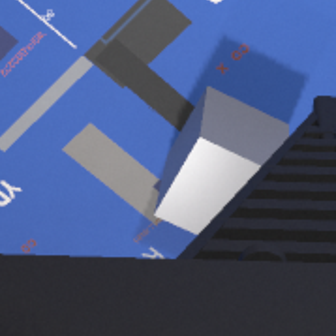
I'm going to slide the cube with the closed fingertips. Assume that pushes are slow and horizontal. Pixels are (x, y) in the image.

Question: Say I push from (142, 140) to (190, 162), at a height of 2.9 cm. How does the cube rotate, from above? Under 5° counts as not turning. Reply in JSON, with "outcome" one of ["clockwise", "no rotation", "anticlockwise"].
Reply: {"outcome": "no rotation"}

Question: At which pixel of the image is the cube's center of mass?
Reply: (225, 167)

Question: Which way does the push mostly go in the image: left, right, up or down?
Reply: right
